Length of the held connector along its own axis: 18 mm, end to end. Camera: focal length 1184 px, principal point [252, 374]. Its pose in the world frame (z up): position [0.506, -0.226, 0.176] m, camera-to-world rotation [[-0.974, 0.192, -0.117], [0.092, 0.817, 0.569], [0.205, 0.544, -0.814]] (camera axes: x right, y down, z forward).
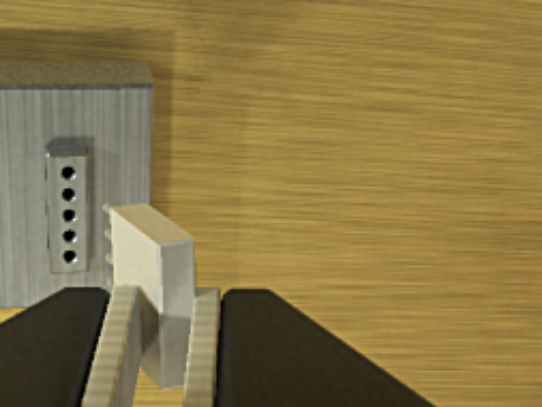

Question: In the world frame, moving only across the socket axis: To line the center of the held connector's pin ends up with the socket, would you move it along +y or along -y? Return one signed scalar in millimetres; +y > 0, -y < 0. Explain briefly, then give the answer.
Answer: Move right ≈ -3.4 mm, along [-1.00, -0.01, 0.00]
Move farther from the camera ≈ 2.5 mm, along [-0.01, 1.00, 0.00]
y: -3.4 × -0.01 + 2.5 × 1.0 = 2.5 mm
Answer: +2.5
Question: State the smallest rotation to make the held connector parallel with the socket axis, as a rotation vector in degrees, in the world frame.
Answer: [-7, 15, 0]
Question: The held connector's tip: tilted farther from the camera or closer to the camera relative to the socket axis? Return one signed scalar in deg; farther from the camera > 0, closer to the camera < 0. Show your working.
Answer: Tip at [110, 257]
10 mm back along its center line: [147, 288]
If it were straight, that would be at [122, 307]
The difference has a component of 11.2 px closer to the camera
At about 9.41 px/mm, that's 11.2 / 9.41 = 1.2 mm
Its back end leans asin(1.2 / 10) = 7° that way, so its tip points farther from the camera
Answer: +7
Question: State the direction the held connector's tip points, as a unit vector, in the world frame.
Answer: [0.26, 0.12, -0.96]
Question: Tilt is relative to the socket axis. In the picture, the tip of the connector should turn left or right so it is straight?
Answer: right
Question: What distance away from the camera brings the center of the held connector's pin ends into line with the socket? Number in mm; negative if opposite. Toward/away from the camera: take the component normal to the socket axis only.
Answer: +2.5
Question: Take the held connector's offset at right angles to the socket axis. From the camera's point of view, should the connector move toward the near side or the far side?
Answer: Toward the far side.
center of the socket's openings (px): [69, 215]
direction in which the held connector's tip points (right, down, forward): [-0.43, -0.37, 0.82]
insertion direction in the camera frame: [-0.21, -0.54, 0.81]
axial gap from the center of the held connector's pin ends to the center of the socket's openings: 15.9 mm
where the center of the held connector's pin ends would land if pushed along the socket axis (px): [95, 190]
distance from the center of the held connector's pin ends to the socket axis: 4.2 mm
